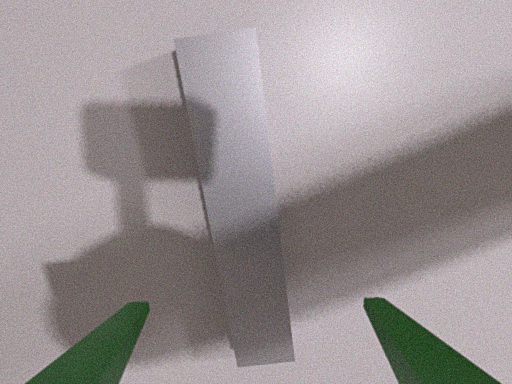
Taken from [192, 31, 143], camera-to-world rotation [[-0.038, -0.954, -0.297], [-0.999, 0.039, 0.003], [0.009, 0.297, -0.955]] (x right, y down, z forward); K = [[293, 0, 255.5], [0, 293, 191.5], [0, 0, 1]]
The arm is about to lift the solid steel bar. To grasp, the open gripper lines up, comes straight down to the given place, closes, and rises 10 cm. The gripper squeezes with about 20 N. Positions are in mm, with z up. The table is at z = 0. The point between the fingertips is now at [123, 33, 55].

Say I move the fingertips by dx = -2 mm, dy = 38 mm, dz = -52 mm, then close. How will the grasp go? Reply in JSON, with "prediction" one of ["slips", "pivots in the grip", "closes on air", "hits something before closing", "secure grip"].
{"prediction": "hits something before closing"}

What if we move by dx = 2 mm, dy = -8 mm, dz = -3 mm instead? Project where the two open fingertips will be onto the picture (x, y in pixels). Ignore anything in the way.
[172, 294] and [383, 291]

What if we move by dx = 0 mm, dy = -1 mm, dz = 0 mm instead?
[151, 305] and [366, 301]

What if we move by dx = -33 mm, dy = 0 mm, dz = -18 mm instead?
[173, 339] and [343, 336]

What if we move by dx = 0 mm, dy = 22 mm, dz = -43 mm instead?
[134, 249] and [288, 246]

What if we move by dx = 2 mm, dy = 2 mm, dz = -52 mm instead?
[179, 237] and [325, 234]
